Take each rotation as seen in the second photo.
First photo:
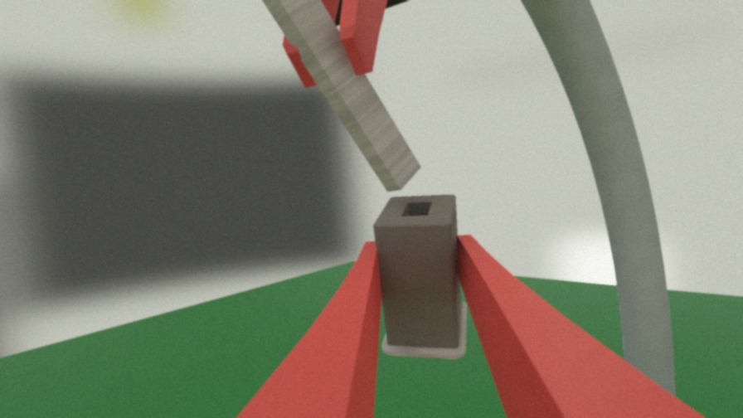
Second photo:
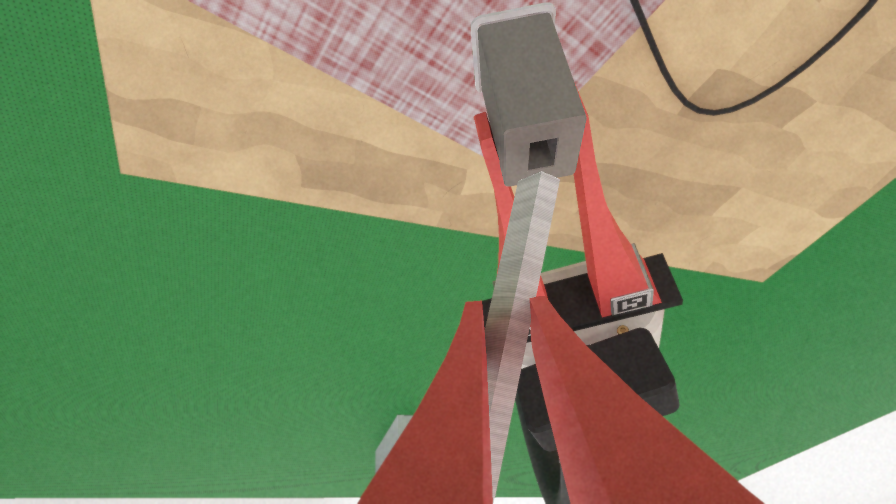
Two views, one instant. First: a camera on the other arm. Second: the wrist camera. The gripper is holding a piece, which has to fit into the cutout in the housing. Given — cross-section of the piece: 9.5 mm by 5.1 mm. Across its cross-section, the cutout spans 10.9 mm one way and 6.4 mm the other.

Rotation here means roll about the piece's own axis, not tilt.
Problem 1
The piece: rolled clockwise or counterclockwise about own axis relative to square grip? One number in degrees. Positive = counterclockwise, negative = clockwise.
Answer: -31

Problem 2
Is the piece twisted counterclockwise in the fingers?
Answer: no
